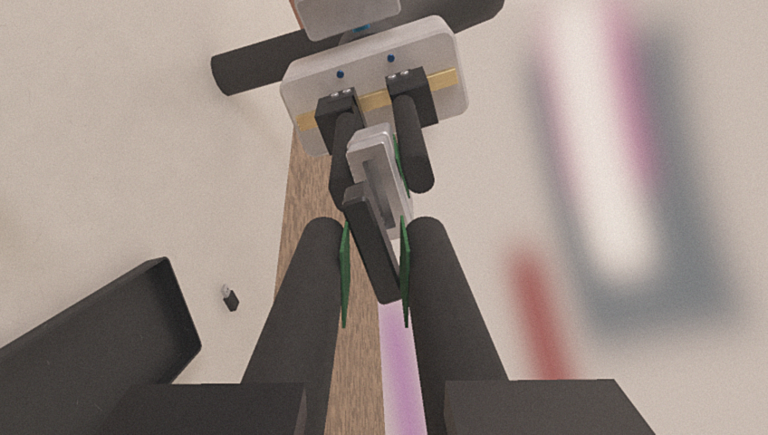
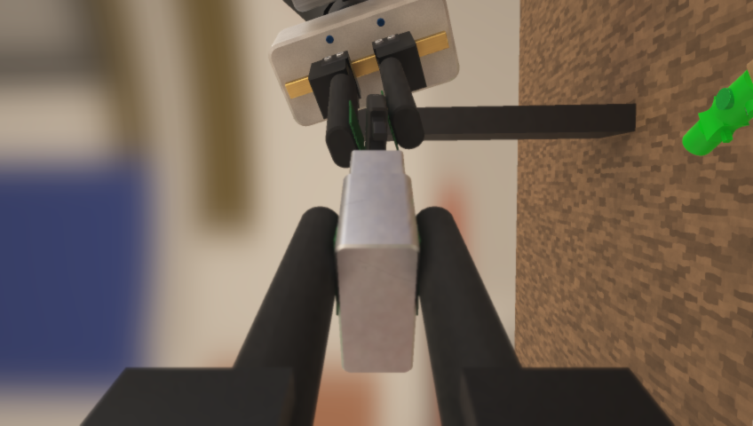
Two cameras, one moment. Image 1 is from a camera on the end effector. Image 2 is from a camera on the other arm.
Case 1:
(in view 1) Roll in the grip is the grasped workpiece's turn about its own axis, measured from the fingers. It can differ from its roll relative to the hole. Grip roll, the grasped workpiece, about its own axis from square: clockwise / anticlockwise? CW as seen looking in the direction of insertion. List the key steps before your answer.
Across its leading end, its midline runs from (366, 218) to (380, 214)
Square in the fingers, that would run from (366, 216) to (381, 216)
So it's rolled about 19° anticlockwise
Answer: anticlockwise
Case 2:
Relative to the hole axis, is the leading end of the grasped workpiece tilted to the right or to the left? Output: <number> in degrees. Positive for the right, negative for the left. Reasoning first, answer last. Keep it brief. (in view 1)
Leading end at (373, 216)
30 mm back along its center line: (373, 247)
If it were straight, that would be at (368, 247)
The difference has a component of 5.6 px to the right
At about 3.33 px/mm, that's 5.6 / 3.33 = 1.7 mm
Its tail end leans asin(1.7 / 30) = 3° that way, so its leading end points to the left
Answer: -3
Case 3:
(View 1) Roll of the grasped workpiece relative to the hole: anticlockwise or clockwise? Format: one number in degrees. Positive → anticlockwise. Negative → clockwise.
2
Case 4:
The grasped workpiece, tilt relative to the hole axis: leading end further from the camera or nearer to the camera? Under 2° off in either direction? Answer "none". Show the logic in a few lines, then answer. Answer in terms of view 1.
If it were straight, the grasped workpiece would be seen about 18° from end-on
It's seen about 18° from end-on
Its tail end leans 18 - 18 = 0°
Answer: none
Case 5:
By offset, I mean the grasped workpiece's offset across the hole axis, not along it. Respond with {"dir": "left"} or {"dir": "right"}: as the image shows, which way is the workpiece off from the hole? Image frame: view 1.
{"dir": "left"}
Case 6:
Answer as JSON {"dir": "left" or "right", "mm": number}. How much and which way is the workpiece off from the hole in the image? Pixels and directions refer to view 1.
{"dir": "left", "mm": 0.7}
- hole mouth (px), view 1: (379, 195)
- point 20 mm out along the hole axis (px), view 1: (377, 209)
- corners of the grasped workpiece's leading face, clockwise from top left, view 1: (353, 183), (367, 179), (393, 247), (379, 252)
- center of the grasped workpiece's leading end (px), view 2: (379, 165)
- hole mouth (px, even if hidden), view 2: (377, 205)
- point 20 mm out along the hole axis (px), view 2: (377, 176)
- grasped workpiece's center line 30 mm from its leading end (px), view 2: (375, 135)
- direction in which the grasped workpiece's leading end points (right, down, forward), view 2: [0.06, 0.55, -0.84]
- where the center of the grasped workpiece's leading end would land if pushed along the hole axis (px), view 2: (379, 204)
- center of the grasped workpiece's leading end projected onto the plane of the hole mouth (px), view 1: (377, 195)
